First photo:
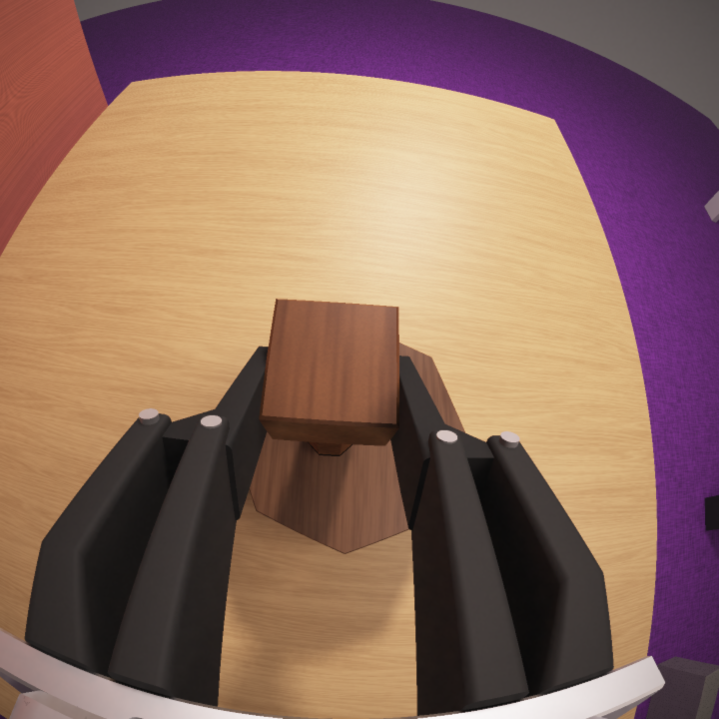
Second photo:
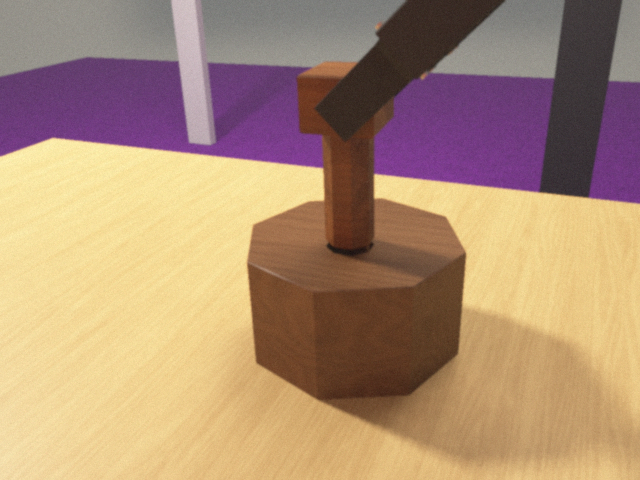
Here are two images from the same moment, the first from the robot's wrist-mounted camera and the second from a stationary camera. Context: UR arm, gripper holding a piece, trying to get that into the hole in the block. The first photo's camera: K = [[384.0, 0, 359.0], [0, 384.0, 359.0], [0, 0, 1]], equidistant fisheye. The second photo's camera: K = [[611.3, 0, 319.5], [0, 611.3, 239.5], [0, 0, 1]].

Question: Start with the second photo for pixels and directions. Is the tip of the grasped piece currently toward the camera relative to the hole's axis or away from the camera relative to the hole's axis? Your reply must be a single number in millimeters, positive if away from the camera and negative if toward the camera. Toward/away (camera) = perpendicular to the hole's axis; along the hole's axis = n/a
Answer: 0.0
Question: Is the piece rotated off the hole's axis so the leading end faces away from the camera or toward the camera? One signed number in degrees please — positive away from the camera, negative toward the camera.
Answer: 1
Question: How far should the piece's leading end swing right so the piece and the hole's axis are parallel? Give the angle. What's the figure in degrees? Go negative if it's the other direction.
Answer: 0
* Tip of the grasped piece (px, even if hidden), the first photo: (330, 430)
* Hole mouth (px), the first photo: (330, 431)
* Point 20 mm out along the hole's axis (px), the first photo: (331, 423)
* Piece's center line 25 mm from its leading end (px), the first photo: (331, 419)
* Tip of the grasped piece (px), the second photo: (350, 239)
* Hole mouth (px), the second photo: (350, 244)
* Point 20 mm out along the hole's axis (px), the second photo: (349, 213)
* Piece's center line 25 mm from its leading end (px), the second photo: (349, 199)
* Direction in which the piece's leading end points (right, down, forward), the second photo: [0.04, 0.90, 0.44]
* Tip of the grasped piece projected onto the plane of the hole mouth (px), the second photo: (350, 244)
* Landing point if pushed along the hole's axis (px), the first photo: (330, 432)
